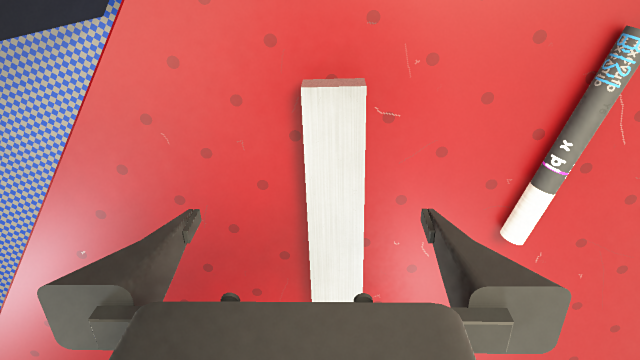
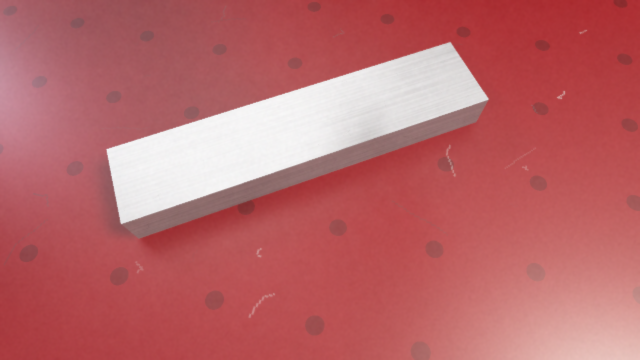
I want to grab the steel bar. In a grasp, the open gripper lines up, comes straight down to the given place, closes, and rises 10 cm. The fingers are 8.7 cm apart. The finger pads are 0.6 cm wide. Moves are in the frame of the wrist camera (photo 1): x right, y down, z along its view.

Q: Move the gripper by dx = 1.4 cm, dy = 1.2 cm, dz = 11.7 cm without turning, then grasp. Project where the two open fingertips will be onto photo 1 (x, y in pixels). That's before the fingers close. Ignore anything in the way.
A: (269, 218) and (400, 218)

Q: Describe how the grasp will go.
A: It's held firmly, and lifts cleanly.
